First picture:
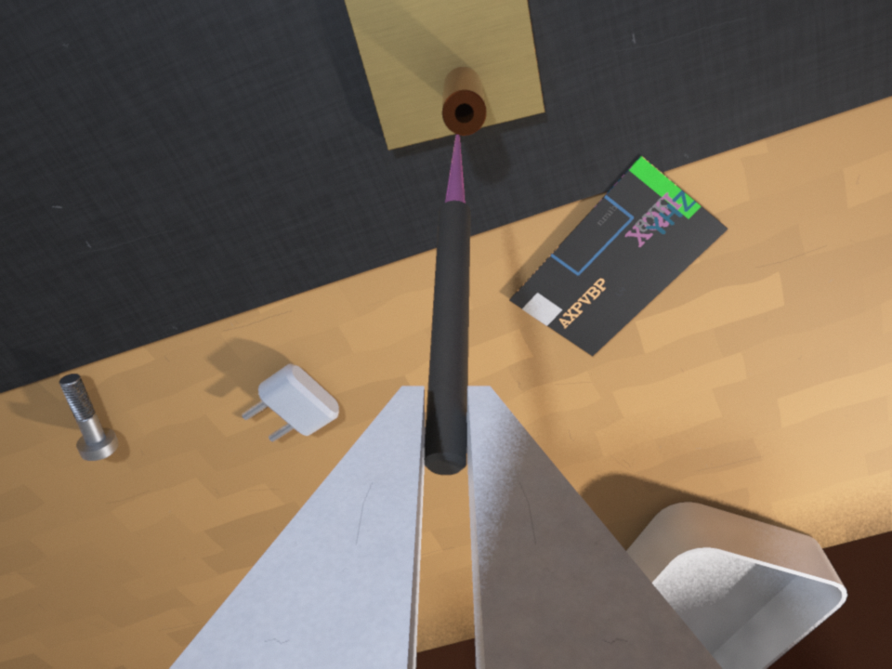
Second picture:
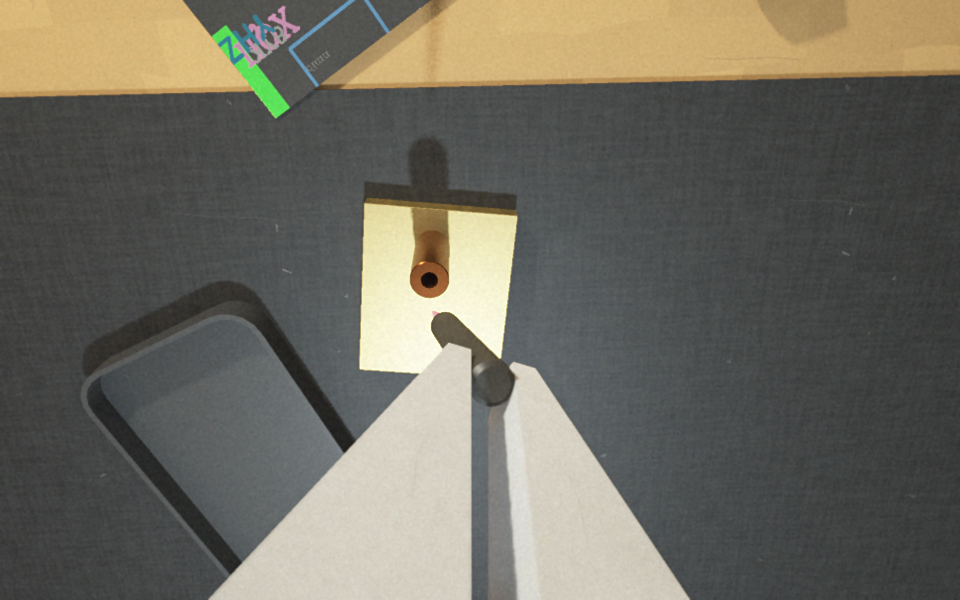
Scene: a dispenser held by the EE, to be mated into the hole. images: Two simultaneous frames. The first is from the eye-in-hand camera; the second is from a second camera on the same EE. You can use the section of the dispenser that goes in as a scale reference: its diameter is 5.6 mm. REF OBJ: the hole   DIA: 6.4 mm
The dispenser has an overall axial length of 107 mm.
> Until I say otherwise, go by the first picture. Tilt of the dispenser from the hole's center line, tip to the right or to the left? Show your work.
Tip at (457, 136)
50 mm back along its center line: (453, 256)
If it were straight, that would be at (459, 199)
The difference has a component of 5.7 px to the left
At about 4.24 px/mm, that's 5.7 / 4.24 = 1.3 mm
Its tail end leans asin(1.3 / 50) = 1° that way, so its tip points to the right
Answer: Right

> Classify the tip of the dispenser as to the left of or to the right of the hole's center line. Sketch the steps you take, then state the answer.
Tip at (457, 136), hole at (464, 113)
Gap along the axis ≈ 26.8 mm
Pushed straight in, it lands at (457, 112)
Its miss has a component of 7.2 px to the left
Scale that way ≈ 3.05 px/mm
Offset = 7.2 / 3.05 = 2.4 mm
Answer: Left

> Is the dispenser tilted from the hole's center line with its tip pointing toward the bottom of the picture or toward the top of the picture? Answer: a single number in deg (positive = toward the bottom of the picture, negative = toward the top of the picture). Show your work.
Tip at (457, 136)
50 mm back along its center line: (453, 256)
If it were straight, that would be at (459, 199)
The difference has a component of 61.8 px toward the bottom of the picture
At about 3.93 px/mm, that's 61.8 / 3.93 = 15.7 mm
Its tail end leans asin(15.7 / 50) = 18° that way, so its tip points toward the top of the picture
Answer: -18

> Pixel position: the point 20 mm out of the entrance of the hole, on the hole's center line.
(465, 130)

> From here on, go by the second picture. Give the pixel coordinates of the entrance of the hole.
(429, 280)

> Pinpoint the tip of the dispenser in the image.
(433, 312)

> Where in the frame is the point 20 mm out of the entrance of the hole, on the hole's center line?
(427, 301)

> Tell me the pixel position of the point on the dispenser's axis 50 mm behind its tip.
(452, 335)

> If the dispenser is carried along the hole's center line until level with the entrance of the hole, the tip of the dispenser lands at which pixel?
(435, 282)
